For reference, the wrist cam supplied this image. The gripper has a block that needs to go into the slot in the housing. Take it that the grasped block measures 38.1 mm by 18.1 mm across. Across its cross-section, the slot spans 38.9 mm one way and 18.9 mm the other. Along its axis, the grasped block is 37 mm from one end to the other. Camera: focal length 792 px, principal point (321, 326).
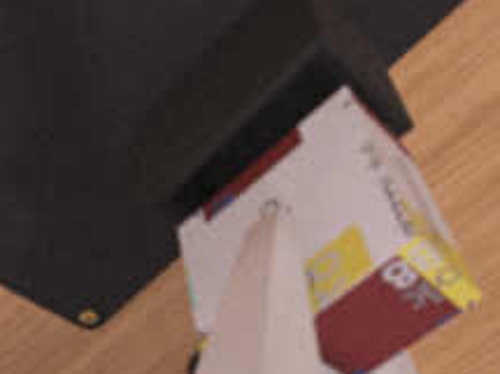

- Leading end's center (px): (292, 188)
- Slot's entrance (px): (277, 167)
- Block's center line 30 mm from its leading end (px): (334, 312)
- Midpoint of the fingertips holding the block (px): (321, 259)
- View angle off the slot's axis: 34°
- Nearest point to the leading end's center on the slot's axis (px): (284, 195)
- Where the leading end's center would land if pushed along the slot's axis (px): (284, 160)
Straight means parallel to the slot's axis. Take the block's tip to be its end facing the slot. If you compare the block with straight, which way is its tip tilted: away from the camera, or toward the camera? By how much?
Toward the camera, 4 degrees
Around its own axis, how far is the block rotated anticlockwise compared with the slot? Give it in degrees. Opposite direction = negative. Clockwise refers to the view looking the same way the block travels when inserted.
-2
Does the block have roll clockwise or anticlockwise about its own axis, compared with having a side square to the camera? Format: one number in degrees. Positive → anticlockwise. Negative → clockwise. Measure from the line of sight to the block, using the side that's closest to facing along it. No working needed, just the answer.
26
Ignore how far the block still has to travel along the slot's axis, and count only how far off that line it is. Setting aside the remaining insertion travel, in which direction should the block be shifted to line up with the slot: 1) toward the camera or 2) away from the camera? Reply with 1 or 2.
2
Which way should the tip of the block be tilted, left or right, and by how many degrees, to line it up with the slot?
Right, 3 degrees
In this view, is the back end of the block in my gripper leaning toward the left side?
No
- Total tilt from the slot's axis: 5°
